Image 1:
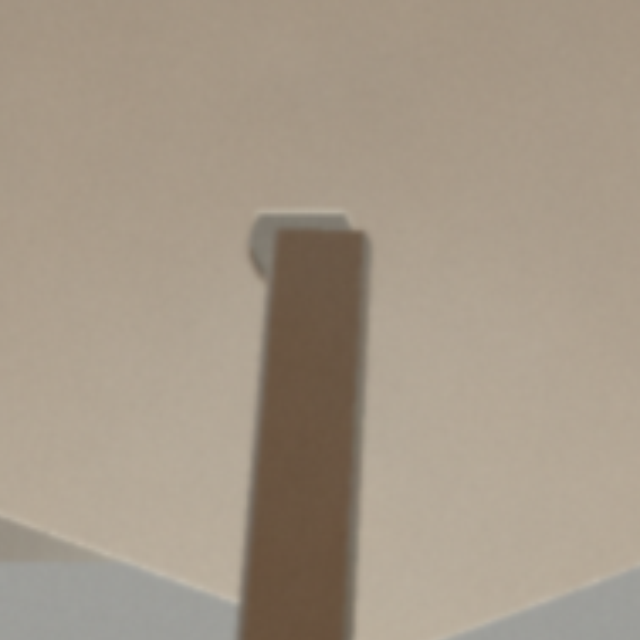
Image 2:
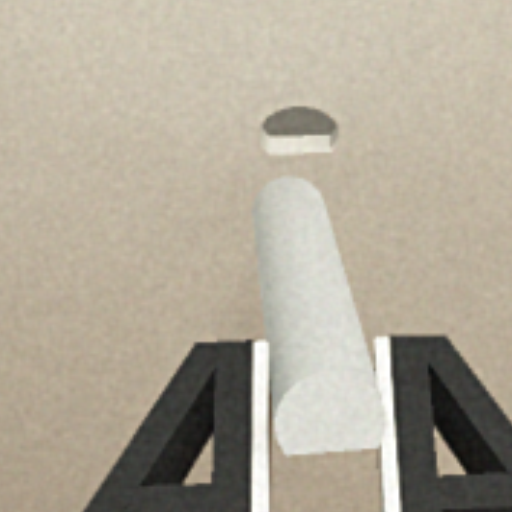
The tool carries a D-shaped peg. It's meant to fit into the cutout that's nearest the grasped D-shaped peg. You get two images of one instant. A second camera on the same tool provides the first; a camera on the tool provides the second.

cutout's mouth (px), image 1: x=301, y=244
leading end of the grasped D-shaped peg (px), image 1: x=320, y=247
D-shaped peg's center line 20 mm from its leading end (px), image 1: x=306, y=457
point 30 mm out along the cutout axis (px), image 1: x=305, y=372
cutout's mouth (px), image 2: x=299, y=135
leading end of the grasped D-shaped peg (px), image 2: x=288, y=212
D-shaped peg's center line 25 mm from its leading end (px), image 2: x=302, y=281
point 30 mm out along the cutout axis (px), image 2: x=303, y=344
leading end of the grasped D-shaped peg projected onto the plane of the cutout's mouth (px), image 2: x=288, y=151
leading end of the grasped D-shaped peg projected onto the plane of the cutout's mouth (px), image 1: x=318, y=213

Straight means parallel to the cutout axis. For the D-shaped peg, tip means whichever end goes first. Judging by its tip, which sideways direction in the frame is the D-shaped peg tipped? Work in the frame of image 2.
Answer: Left

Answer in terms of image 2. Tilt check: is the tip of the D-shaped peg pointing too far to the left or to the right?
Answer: left

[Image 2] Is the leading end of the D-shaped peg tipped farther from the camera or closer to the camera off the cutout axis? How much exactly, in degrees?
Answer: 33.7° farther

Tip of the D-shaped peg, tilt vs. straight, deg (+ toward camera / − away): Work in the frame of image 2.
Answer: -33.7°

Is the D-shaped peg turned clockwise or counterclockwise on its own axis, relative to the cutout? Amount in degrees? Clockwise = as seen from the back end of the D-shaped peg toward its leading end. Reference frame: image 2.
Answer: 0.0°

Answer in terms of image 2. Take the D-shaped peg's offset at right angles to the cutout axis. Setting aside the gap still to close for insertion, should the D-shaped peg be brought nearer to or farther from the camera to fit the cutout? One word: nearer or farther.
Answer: nearer

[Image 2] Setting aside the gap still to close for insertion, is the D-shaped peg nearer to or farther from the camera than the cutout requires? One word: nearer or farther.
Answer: farther
